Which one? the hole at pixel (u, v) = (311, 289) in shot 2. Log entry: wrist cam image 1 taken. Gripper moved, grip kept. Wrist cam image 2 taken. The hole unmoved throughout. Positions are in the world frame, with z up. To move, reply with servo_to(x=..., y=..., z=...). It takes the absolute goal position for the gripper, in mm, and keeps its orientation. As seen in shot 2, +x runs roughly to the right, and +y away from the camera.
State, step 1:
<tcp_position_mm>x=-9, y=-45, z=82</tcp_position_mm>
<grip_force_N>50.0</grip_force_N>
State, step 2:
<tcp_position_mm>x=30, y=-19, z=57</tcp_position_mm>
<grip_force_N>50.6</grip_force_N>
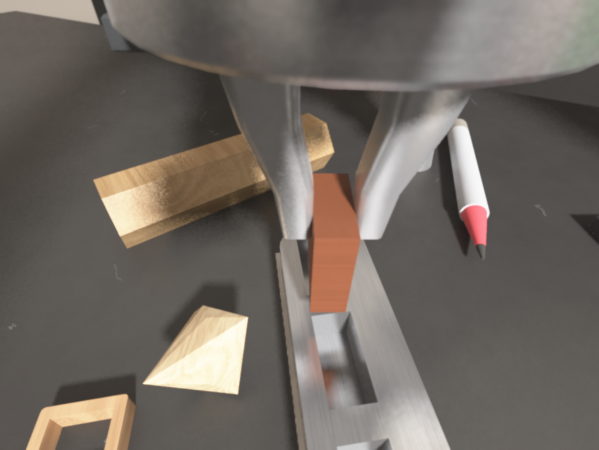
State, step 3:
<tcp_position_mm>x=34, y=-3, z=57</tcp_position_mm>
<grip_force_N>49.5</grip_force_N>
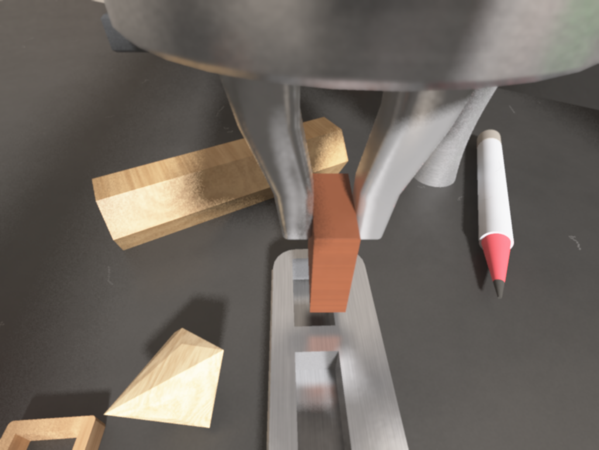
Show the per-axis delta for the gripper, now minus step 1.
x=43, y=42, z=-25
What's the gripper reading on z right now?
57
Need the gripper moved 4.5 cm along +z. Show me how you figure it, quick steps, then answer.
Now at x=34, y=-3, z=57
Move by x=0, y=0, z=45
x: 34 + 0 = 34
y: -3 + 0 = -3
z: 57 + 45 = 102
So: servo_to(x=34, y=-3, z=102)
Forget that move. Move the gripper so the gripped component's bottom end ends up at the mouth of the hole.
servo_to(x=29, y=-2, z=48)
